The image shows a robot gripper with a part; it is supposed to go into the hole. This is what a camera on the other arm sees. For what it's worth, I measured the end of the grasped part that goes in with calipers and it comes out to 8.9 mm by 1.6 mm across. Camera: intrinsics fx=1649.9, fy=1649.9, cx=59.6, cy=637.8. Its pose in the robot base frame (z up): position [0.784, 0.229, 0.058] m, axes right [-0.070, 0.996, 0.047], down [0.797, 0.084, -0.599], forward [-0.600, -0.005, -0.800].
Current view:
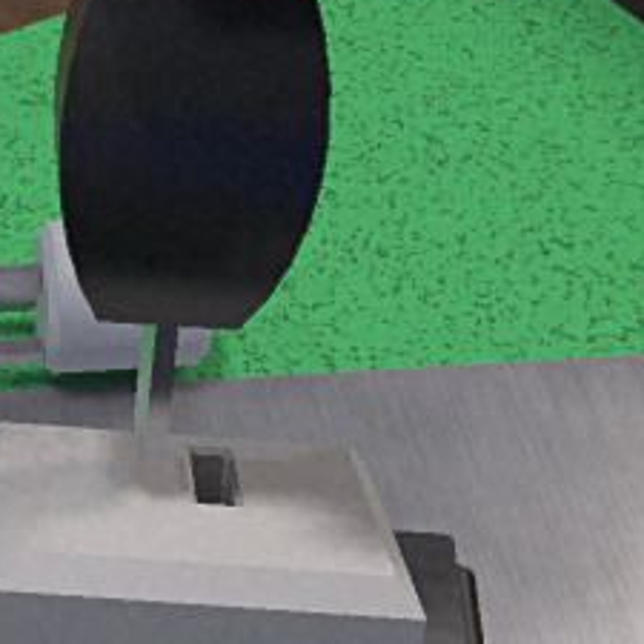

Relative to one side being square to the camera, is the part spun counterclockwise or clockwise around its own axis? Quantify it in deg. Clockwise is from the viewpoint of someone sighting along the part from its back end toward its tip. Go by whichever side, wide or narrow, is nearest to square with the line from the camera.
counterclockwise, 6°
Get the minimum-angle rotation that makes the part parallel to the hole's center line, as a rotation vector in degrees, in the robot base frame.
[0, 0, 0]
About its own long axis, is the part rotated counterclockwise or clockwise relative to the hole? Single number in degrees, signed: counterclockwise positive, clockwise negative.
2
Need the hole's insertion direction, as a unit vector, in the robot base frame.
[0.41, 0.00, -0.91]
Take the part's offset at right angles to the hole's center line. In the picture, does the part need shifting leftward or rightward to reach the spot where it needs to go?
It needs shifting rightward.
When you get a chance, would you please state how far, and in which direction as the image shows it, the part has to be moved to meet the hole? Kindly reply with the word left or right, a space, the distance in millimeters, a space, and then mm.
right 5.0 mm
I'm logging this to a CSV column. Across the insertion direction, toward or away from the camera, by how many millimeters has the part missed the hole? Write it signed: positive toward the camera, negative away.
2.0
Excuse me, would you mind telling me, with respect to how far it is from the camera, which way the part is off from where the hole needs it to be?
Too near the camera
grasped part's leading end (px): (148, 445)
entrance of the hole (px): (212, 474)
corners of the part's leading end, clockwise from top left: (134, 423), (154, 424), (162, 468), (141, 467)
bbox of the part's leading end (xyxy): [134, 423, 162, 468]
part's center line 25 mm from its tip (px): (184, 92)
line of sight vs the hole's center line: 67°
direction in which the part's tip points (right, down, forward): [-0.07, 0.87, 0.48]
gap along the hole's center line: 2.6 mm
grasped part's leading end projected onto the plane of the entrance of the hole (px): (144, 478)
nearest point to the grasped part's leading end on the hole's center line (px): (216, 442)
